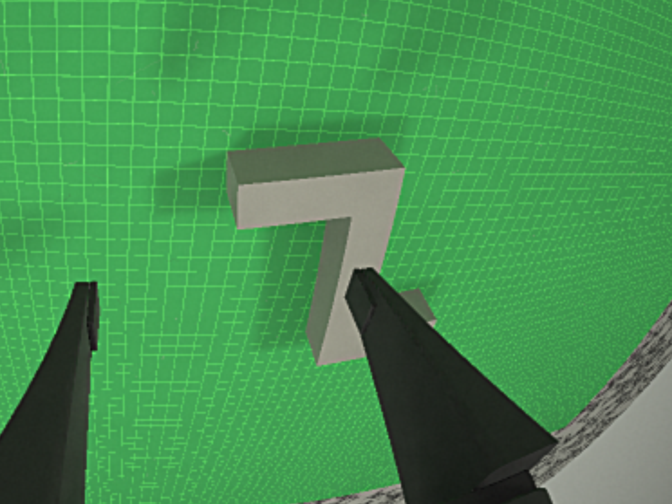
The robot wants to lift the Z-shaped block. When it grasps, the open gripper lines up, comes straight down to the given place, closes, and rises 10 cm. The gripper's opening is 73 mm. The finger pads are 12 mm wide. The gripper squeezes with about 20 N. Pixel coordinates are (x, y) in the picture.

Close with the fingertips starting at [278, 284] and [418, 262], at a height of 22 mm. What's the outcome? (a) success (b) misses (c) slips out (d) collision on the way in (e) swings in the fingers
a
